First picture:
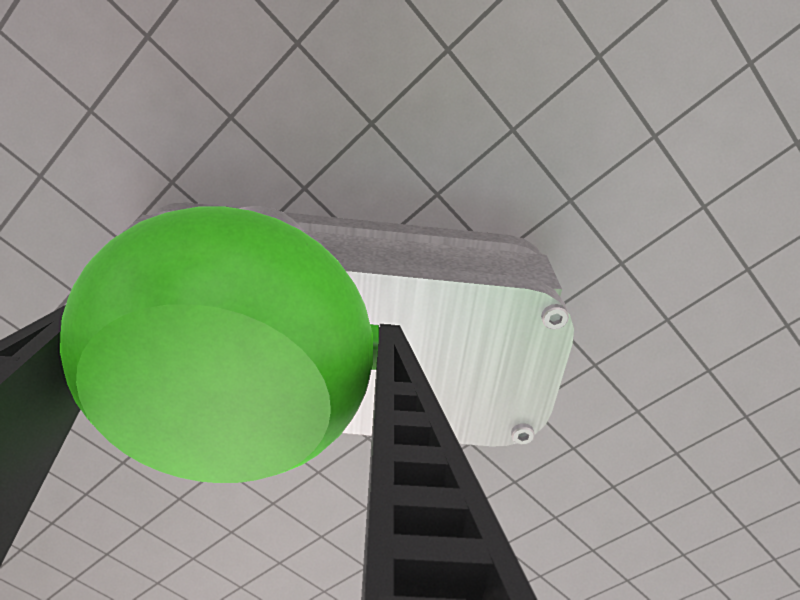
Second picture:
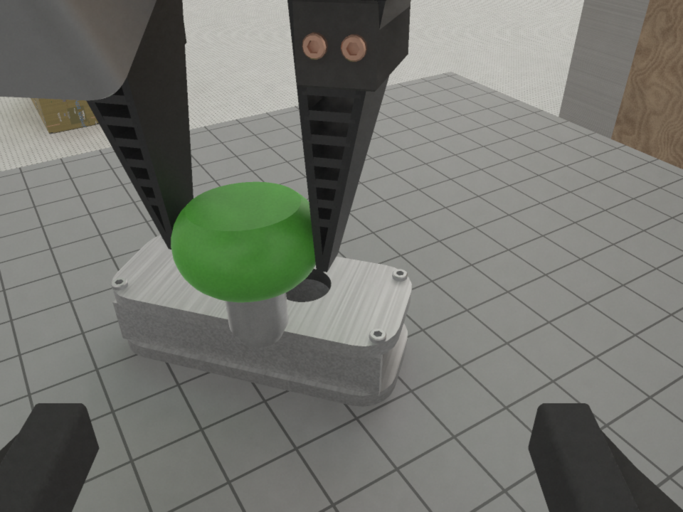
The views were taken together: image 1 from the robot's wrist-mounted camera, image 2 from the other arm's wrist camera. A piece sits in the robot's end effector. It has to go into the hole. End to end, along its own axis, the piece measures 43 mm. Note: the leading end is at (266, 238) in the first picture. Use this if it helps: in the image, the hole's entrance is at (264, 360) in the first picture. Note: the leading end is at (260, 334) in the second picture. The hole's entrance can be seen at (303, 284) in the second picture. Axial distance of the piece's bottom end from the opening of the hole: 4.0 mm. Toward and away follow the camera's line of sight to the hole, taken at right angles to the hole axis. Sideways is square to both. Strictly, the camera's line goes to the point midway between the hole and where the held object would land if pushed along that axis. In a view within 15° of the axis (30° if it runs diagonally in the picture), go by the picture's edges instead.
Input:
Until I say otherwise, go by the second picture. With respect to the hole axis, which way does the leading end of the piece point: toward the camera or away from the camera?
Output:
Toward
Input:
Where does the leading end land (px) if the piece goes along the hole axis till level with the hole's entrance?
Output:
(261, 343)
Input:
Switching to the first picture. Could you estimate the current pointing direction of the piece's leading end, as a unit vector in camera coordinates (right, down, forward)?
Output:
[-0.02, -0.57, 0.82]
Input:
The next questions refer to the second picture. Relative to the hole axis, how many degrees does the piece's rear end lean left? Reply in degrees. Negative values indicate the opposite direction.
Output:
+1
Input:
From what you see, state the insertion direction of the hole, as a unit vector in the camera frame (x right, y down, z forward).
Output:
[0.00, 0.82, 0.58]
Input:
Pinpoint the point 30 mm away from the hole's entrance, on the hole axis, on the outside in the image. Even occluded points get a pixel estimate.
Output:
(299, 210)
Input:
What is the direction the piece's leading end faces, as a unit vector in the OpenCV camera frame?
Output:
[0.04, 0.87, 0.50]
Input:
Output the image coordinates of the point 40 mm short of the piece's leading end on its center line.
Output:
(245, 215)
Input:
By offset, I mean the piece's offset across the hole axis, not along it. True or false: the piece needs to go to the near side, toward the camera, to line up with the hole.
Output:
False
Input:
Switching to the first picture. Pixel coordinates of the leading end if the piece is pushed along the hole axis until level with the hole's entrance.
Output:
(271, 229)
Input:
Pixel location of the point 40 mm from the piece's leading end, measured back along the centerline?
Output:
(213, 385)
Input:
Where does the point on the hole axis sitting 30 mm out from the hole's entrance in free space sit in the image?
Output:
(223, 461)
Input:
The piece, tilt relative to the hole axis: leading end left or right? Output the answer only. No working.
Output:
Left
